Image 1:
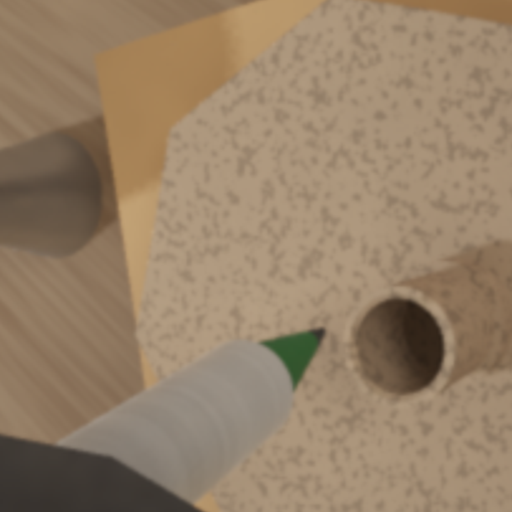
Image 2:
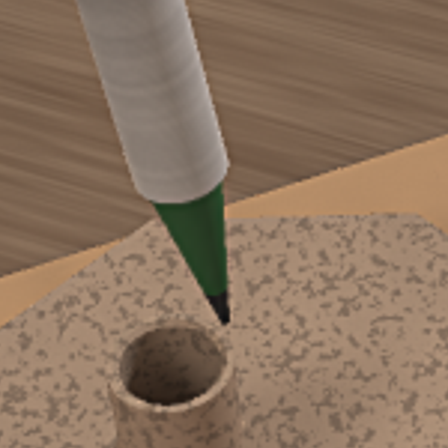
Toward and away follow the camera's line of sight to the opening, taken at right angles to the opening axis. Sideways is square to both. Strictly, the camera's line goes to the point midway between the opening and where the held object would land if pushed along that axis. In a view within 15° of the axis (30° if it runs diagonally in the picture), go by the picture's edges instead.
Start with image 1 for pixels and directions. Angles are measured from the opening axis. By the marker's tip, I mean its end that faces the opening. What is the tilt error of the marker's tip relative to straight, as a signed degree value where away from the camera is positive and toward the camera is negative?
+4°
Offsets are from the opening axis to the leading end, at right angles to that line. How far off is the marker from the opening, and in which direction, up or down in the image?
7.4 mm up
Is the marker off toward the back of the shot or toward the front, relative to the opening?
Toward the back
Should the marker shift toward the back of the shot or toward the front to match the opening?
Toward the front
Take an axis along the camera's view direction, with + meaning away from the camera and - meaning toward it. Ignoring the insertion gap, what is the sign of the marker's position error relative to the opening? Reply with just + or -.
+
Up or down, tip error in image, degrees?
Up 8°
